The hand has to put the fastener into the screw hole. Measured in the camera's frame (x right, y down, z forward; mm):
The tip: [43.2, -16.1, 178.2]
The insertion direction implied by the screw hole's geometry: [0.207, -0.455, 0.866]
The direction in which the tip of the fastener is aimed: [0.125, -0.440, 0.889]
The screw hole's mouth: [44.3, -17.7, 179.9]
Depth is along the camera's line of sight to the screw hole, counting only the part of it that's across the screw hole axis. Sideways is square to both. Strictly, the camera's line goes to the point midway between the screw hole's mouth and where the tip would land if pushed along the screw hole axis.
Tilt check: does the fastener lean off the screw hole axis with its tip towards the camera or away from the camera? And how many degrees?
Away, 1 degree

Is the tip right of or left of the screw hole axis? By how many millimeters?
Left, 0.7 mm

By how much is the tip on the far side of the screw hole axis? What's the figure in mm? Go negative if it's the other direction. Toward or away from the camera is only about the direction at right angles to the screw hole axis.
0.5

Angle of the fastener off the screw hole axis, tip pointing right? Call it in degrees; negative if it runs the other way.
-5
